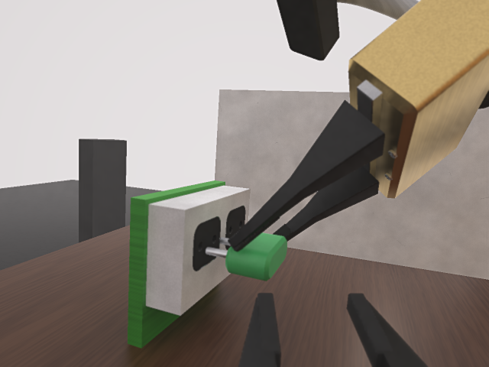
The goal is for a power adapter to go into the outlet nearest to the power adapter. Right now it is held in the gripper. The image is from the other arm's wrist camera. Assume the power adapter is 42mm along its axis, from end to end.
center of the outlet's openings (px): (207, 242)

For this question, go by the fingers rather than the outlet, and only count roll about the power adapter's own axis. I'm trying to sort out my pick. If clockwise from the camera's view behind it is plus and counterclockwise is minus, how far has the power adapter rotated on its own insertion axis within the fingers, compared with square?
-29°

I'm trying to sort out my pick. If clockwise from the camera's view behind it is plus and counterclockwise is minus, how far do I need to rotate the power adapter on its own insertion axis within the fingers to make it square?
29°
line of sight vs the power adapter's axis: 66 deg
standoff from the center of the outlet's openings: 6 mm

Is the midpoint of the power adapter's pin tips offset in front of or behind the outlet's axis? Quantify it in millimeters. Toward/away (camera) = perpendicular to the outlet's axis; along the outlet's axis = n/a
3 mm in front

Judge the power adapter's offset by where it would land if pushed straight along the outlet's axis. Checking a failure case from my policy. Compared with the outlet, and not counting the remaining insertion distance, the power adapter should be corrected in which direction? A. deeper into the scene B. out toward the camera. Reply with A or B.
A
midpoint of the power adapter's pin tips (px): (213, 245)
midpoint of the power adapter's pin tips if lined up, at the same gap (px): (215, 244)

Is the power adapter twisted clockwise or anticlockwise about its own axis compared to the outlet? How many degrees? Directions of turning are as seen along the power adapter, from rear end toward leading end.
4 deg anticlockwise

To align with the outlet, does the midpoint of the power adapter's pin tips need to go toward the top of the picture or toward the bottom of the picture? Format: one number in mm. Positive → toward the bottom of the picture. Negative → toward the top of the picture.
-1

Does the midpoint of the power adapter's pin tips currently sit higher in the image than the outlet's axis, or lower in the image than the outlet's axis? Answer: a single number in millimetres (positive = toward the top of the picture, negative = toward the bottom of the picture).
-1
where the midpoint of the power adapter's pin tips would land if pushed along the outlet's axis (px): (205, 243)

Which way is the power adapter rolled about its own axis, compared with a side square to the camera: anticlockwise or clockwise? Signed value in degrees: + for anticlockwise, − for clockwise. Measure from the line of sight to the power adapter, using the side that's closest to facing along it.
24
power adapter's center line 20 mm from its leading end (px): (243, 251)
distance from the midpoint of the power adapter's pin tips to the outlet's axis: 3 mm
